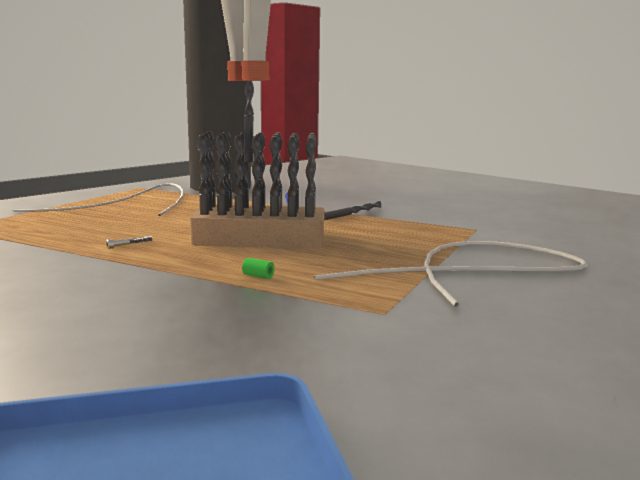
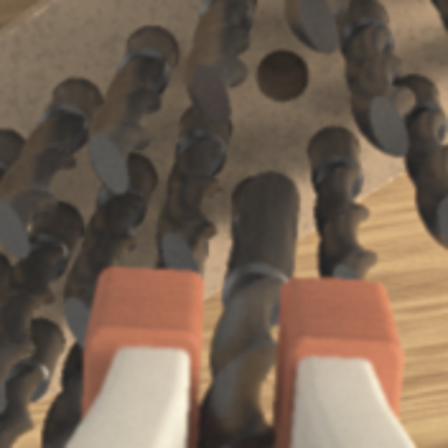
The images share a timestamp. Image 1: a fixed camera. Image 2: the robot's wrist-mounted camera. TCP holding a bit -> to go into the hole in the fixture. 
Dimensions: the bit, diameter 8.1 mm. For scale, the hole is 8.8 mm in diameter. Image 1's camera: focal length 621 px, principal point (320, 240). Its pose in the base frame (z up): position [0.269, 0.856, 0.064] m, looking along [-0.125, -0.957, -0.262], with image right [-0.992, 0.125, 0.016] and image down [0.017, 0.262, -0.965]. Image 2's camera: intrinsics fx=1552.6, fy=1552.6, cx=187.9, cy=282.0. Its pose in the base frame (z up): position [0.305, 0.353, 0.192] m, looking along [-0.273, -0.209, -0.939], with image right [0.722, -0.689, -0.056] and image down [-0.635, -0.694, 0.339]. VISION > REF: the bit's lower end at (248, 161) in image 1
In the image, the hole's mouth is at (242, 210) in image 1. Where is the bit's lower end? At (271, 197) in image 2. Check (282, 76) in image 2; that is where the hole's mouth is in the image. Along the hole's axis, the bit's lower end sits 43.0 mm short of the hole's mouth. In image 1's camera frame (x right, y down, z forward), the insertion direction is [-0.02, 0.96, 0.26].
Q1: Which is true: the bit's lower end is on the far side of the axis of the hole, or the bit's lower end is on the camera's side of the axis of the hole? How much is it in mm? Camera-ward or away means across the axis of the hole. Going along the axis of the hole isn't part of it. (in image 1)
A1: Far side, 4.6 mm
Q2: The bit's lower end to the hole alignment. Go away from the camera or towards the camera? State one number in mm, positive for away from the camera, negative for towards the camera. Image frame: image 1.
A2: -4.6
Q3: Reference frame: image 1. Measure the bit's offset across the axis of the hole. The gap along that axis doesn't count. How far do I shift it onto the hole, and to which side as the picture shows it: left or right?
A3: 6.3 mm to the left
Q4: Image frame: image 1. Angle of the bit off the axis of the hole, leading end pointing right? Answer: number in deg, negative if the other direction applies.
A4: -1
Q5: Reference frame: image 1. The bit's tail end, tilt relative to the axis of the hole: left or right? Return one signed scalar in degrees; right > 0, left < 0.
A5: 1
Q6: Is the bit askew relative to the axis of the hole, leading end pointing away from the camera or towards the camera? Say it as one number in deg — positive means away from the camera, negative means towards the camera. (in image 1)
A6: 2
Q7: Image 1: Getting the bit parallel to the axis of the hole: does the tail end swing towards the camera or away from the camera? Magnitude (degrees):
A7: Away, 2 deg
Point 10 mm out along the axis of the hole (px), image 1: (241, 199)
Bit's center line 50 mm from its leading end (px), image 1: (249, 103)
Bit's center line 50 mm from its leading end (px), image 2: (251, 329)
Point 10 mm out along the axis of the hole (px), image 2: (282, 89)
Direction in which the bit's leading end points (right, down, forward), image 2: [0.09, -0.33, 0.94]
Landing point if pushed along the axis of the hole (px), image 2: (272, 122)
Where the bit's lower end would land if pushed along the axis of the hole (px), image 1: (249, 209)
